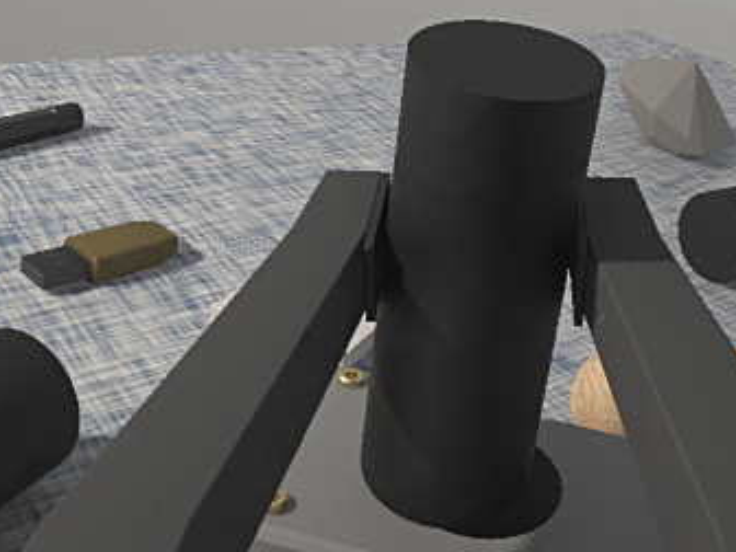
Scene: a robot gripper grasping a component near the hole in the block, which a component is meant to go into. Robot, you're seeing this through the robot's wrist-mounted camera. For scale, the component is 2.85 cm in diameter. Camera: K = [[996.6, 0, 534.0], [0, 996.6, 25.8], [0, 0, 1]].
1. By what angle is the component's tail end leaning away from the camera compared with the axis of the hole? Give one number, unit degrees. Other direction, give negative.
-8
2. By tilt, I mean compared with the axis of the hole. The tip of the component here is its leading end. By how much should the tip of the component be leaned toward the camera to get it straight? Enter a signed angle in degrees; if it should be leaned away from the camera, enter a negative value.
8°
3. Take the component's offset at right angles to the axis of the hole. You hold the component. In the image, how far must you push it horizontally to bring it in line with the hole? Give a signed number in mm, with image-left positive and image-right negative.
-5.8 mm
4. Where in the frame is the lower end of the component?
[445, 458]
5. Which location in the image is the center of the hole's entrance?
[478, 476]
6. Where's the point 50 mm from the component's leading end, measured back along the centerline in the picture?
[485, 199]
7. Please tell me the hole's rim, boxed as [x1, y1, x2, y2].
[392, 422, 562, 539]
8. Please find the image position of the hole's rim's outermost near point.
[469, 537]
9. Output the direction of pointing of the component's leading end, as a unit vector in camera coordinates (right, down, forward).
[-0.15, 0.93, 0.34]
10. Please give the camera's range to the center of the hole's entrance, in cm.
18.3 cm
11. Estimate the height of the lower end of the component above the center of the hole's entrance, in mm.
2.0 mm
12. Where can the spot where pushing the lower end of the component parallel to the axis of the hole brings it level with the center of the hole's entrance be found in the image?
[444, 469]
